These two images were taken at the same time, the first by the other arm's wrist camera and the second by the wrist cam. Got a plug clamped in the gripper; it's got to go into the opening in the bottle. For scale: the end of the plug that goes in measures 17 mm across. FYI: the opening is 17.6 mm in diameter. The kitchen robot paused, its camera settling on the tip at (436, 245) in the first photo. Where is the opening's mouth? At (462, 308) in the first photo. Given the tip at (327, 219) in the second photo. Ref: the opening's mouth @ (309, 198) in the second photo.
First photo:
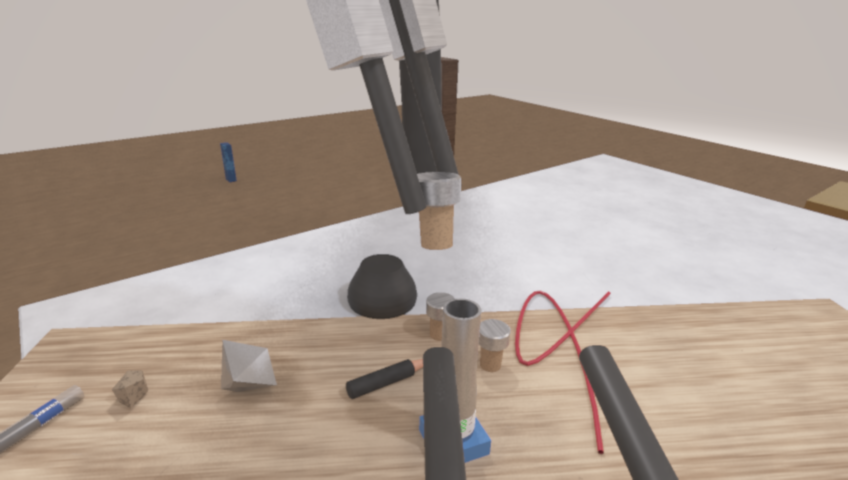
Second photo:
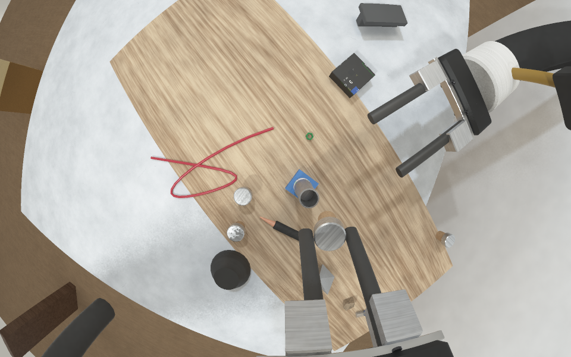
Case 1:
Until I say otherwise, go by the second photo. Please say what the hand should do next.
Tilt the plug's tail end 6° right and 7° toward the top of the picture, pivoting on its tip. Move the plug 11.2 mm left and 10.7 mm toward the top of the picture. Then push it straight in.
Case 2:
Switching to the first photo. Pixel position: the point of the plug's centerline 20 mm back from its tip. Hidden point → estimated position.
(436, 205)
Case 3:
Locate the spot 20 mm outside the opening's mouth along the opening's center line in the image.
(464, 276)
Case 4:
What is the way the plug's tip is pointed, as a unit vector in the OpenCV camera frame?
[0.03, 0.96, 0.29]
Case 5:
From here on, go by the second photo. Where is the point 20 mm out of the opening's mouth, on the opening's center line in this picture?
(311, 202)
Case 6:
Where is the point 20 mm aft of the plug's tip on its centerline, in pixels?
(328, 229)
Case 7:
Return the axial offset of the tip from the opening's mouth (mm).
39.7
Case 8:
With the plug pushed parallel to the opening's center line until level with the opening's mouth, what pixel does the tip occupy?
(319, 208)
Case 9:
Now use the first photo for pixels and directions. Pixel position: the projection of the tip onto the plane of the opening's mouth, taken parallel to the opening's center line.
(434, 312)
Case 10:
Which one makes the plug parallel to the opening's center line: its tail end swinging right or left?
Right
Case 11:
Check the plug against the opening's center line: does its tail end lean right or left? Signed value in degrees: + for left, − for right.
3
